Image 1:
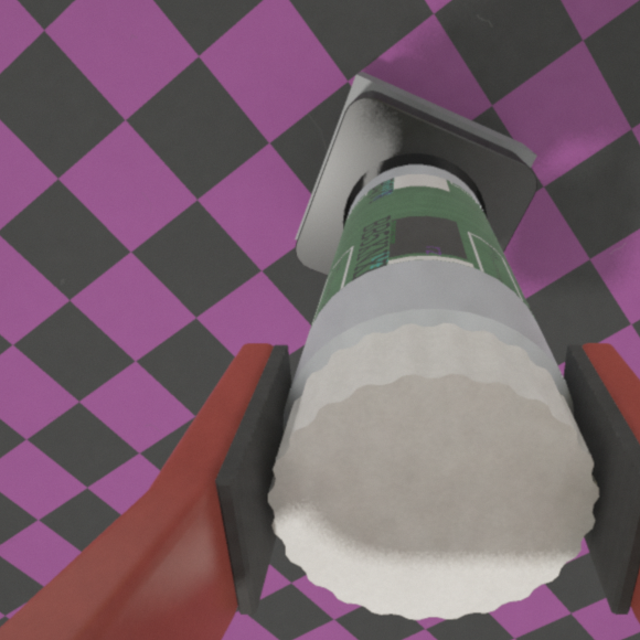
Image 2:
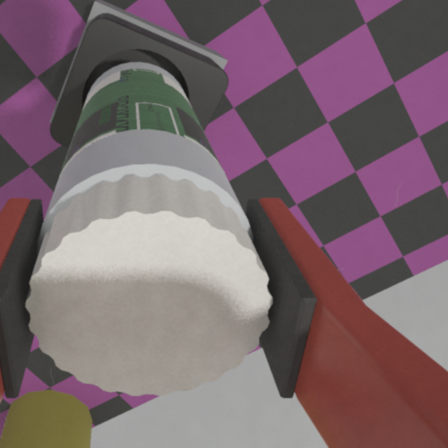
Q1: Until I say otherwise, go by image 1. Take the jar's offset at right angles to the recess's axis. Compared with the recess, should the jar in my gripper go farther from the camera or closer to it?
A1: It should go farther from the camera.
